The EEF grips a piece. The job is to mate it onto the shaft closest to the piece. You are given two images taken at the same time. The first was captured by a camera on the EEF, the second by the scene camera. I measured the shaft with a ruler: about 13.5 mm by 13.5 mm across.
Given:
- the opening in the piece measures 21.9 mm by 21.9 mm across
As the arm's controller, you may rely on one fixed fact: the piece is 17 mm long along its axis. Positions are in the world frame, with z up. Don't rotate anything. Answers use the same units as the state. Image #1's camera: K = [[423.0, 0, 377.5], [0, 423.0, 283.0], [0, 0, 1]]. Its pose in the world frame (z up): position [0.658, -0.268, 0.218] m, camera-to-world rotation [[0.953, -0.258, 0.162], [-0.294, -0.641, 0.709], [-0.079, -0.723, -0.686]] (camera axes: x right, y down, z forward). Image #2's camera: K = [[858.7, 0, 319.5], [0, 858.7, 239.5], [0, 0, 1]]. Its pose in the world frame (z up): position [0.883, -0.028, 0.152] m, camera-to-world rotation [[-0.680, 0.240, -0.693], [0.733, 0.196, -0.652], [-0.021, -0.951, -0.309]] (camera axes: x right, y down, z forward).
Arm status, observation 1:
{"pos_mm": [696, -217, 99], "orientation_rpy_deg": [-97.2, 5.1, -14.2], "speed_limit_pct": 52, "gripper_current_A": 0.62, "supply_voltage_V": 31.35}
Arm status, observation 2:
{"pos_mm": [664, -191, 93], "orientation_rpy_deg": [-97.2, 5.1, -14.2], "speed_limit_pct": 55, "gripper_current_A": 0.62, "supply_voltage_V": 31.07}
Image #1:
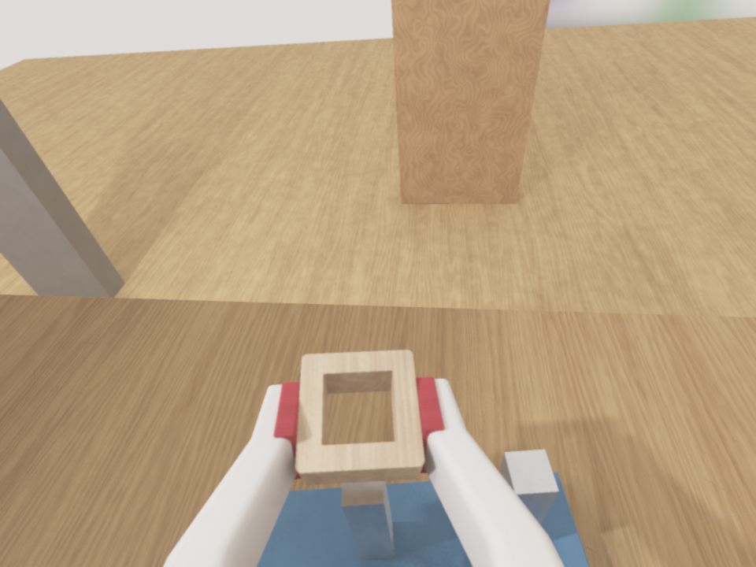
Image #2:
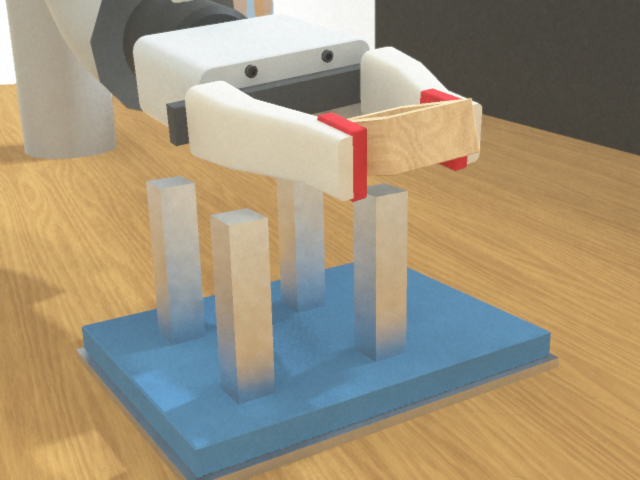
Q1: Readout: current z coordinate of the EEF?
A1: 93 mm

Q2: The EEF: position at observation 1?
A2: [696, -217, 99]
